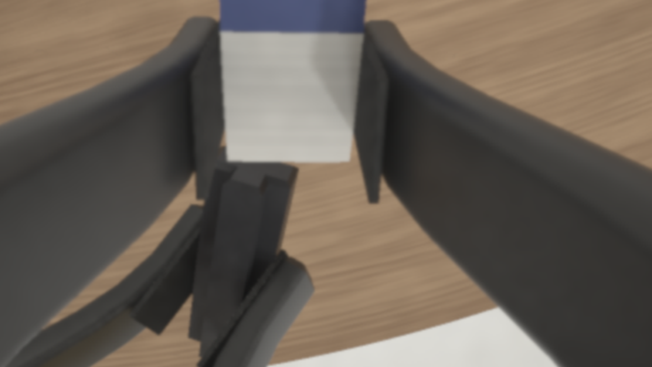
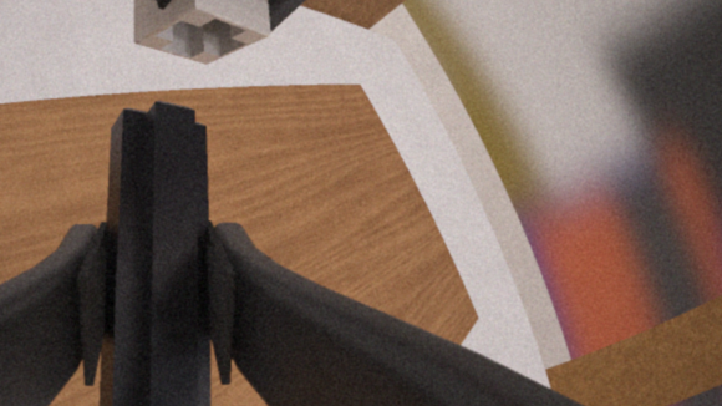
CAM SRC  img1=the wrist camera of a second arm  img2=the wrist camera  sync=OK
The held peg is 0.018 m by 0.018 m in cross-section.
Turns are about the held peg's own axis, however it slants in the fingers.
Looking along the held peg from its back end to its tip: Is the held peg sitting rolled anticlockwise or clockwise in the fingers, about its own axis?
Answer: Clockwise
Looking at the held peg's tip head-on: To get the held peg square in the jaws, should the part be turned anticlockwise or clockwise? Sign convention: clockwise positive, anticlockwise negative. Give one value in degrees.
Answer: 21
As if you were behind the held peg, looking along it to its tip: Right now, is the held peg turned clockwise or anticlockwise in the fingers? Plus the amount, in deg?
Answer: Clockwise, 21 degrees
